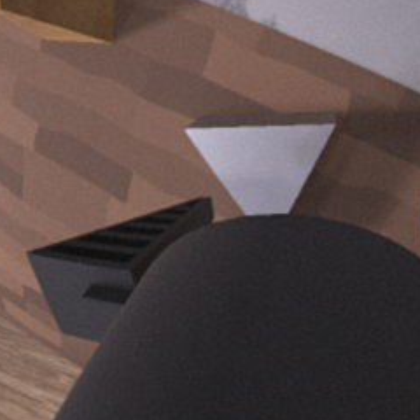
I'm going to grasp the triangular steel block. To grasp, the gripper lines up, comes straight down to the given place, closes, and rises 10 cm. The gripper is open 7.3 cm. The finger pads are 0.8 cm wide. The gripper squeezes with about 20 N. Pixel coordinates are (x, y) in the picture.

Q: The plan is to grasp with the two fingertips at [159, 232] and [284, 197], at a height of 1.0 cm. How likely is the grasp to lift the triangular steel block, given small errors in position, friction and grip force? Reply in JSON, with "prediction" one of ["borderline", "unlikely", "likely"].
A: {"prediction": "unlikely"}
